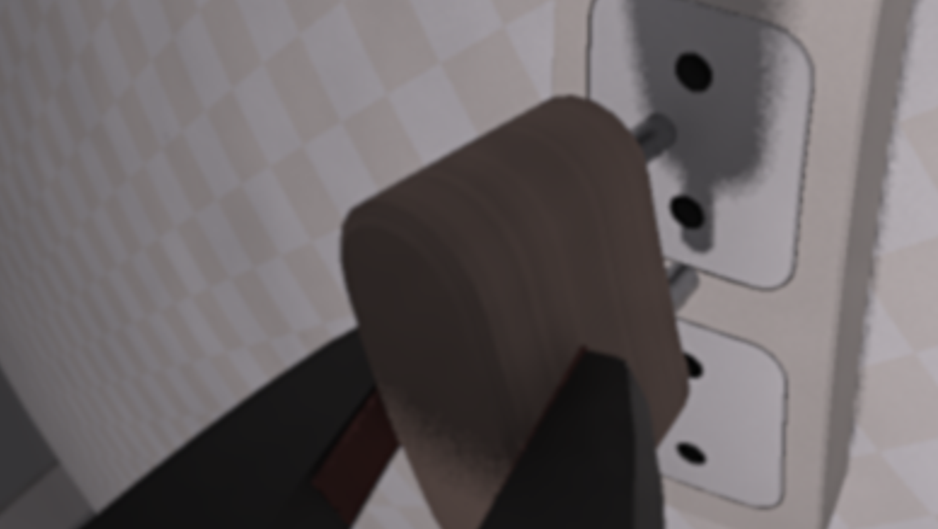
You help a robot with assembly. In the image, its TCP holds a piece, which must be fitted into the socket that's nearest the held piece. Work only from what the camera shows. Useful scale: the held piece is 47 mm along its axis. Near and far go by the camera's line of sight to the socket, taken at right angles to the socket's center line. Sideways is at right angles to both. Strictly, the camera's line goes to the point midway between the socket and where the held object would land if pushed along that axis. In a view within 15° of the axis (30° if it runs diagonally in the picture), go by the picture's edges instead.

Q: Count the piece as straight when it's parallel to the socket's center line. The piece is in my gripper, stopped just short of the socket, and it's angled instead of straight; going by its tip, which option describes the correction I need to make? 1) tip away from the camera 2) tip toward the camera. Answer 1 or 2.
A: 2

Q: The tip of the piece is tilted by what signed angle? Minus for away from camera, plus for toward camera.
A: -5°

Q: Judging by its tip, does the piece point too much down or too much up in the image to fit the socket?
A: down

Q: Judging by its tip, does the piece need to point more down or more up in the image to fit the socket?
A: up

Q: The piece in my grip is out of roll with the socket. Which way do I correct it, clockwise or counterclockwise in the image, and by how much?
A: Clockwise, by 13°.

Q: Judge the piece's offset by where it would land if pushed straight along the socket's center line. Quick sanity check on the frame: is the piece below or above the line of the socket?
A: Below

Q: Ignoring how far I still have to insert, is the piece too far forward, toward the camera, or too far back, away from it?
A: It's too far back.

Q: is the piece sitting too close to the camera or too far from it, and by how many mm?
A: too far from the camera, 6.5 mm

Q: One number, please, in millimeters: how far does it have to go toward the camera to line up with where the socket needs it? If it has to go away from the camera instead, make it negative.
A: +6.5 mm
